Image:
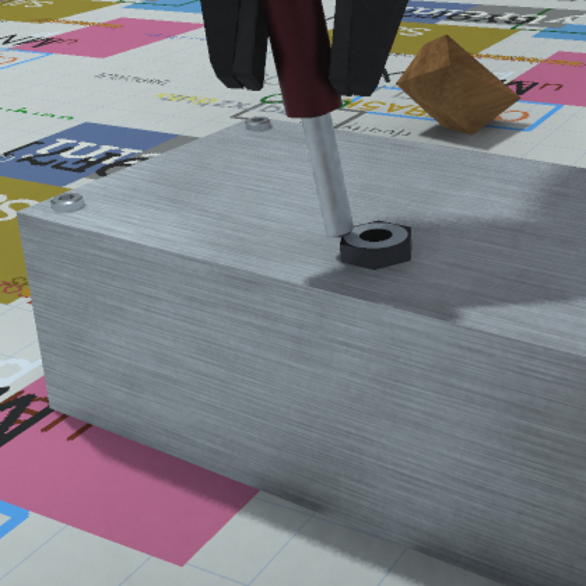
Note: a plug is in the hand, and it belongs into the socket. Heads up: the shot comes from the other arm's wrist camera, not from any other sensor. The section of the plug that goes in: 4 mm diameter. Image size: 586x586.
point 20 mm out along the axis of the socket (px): [368, 94]
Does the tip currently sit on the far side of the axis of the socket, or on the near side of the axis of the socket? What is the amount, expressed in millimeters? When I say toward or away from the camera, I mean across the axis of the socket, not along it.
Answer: 0.6 mm to the far side
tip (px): [340, 233]
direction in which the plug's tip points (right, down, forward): [0.17, 0.94, 0.31]
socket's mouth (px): [375, 235]
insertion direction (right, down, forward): [0.03, 0.95, 0.32]
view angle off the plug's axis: 69 degrees
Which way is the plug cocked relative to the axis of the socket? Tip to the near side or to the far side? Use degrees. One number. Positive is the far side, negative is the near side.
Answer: -1
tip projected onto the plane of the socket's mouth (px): [340, 236]
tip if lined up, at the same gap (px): [375, 233]
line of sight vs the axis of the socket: 67 degrees
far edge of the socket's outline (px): [375, 229]
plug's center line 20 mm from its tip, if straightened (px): [331, 93]
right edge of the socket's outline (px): [392, 234]
